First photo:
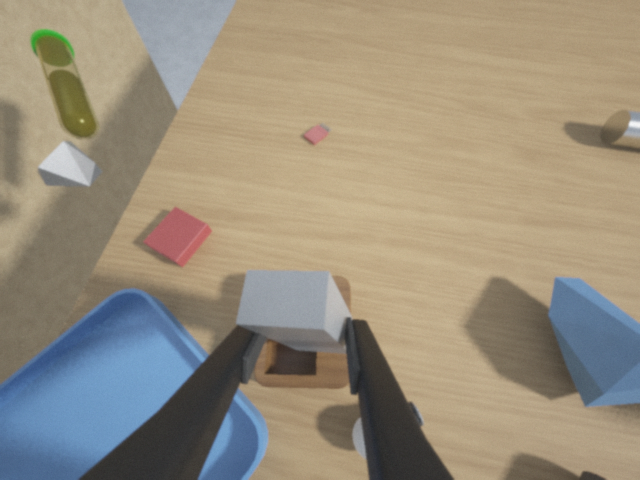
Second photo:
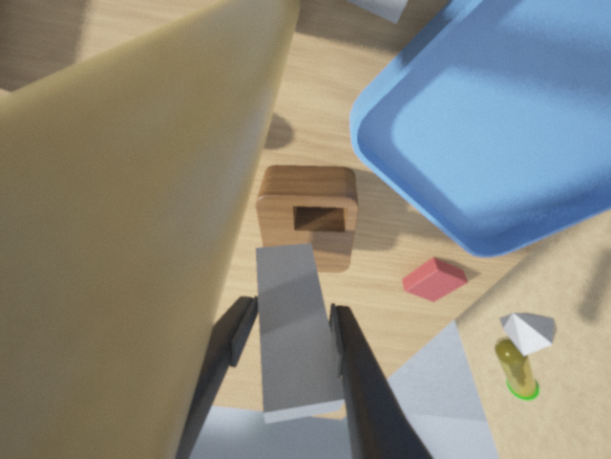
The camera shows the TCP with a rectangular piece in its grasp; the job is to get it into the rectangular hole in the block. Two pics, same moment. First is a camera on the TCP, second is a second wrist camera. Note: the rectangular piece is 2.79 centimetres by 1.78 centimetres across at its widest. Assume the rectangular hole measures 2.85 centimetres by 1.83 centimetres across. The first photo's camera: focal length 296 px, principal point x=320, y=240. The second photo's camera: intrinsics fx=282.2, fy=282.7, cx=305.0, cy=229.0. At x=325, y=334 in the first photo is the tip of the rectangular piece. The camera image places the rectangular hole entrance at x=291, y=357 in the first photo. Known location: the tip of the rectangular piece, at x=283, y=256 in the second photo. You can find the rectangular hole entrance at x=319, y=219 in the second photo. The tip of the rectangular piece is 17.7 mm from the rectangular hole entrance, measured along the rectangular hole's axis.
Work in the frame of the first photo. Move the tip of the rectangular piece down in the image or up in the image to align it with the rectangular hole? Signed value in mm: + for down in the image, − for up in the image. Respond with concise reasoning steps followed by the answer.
Leading end at x=325, y=334, rectangular hole at x=291, y=357
Gap along the axis ≈ 17.7 mm
Pushed straight in, it lands at x=324, y=338
Its miss has a component of 18.8 px up in the image
Scale that way ≈ 1.87 px/mm
Offset = 18.8 / 1.87 = 10.1 mm
So: 10.1
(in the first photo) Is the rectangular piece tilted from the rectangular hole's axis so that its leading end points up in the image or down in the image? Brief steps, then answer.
Leading end at x=325, y=334
50 mm back along its center line: x=299, y=312
If it were straight, that would be at x=328, y=315
The difference has a component of 3.8 px up in the image
At about 2.74 px/mm, that's 3.8 / 2.74 = 1.4 mm
Its tail end leans asin(1.4 / 50) = 2° that way, so its leading end points down in the image
So: down
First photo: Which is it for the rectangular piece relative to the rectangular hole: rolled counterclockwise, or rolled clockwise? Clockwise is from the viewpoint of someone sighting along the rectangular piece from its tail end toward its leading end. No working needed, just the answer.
clockwise
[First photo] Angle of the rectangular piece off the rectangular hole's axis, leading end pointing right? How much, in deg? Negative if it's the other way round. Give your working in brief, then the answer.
Leading end at x=325, y=334
50 mm back along its center line: x=299, y=312
If it were straight, that would be at x=328, y=315
The difference has a component of 29.2 px left
At about 2.71 px/mm, that's 29.2 / 2.71 = 10.8 mm
Its tail end leans asin(10.8 / 50) = 12° that way, so its leading end points right
So: 12
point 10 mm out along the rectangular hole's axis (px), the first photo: x=289, y=355
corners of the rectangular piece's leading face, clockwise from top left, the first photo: x=301, y=315, x=352, y=318, x=351, y=354, x=297, y=350
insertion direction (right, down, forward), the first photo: [-0.01, 0.42, 0.91]
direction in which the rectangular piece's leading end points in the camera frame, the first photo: [0.20, 0.44, 0.87]
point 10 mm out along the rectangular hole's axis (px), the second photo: x=319, y=233
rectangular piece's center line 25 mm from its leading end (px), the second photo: x=289, y=298
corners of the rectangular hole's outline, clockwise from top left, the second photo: x=292, y=205, x=348, y=207, x=345, y=232, x=294, y=230
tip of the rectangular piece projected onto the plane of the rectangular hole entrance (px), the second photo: x=287, y=231
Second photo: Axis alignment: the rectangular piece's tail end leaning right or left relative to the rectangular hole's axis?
right
